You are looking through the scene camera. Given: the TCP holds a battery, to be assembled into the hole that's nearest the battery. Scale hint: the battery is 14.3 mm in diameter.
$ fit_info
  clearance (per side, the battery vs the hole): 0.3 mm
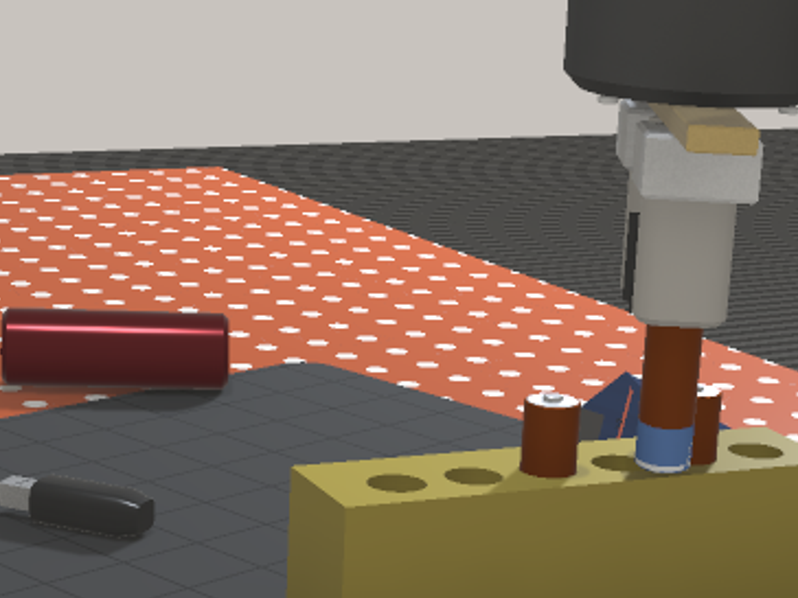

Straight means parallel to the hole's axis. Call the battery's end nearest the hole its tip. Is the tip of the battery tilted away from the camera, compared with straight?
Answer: Yes
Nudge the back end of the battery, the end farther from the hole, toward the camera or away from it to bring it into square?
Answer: Away from it
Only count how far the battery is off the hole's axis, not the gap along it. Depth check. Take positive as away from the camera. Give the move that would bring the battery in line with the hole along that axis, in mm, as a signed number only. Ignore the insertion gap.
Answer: +3.1
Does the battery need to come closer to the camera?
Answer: No.
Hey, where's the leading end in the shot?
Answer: (662, 463)
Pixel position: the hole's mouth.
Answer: (619, 463)
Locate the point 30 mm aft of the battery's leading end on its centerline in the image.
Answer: (672, 352)
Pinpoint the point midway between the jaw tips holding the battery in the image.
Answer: (671, 309)
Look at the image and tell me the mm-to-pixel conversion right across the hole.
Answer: 3.9
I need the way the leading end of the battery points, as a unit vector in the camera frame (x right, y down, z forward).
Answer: [-0.06, 0.92, 0.38]
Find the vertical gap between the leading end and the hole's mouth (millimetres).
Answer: 1.7 mm
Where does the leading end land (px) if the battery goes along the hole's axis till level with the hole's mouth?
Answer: (661, 470)
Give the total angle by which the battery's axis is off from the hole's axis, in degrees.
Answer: 5 degrees
